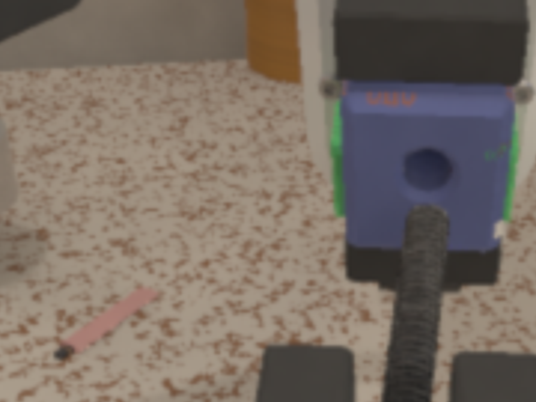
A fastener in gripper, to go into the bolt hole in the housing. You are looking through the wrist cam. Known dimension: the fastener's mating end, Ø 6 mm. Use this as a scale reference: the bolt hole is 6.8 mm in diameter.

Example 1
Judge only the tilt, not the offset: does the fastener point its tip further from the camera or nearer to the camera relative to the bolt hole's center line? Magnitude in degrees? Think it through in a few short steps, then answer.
If it were straight, the fastener would be seen about 37° from end-on
It's seen about 43° from end-on
Its back end leans 43 - 37 = 6° further from the camera, so its tip points nearer to the camera
So: 6° nearer
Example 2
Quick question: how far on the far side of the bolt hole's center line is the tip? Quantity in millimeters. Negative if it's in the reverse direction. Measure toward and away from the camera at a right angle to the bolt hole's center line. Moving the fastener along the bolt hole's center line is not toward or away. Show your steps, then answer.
Tip at (427, 219), bolt hole at (427, 175)
Gap along the axis ≈ 9.3 mm
Pushed straight in, it lands at (428, 177)
Its miss has a component of 1.4 px further from the camera
Scale that way ≈ 6.24 px/mm
Offset = 1.4 / 6.24 = 0.2 mm
So: 0.2
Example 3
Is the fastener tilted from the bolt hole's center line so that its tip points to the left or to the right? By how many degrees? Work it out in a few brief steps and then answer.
Tip at (427, 219)
20 mm back along its center line: (414, 335)
If it were straight, that would be at (426, 325)
The difference has a component of 12.1 px to the left
At about 8.42 px/mm, that's 12.1 / 8.42 = 1.4 mm
Its back end leans asin(1.4 / 20) = 4° that way, so its tip points to the right
So: 4° right
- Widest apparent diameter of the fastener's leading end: 44 px
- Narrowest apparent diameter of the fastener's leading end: 33 px
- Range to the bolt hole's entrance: 13.1 cm
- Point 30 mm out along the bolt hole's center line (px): (424, 328)
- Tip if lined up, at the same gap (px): (426, 218)
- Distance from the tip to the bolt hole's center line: 0.3 mm
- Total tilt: 7°
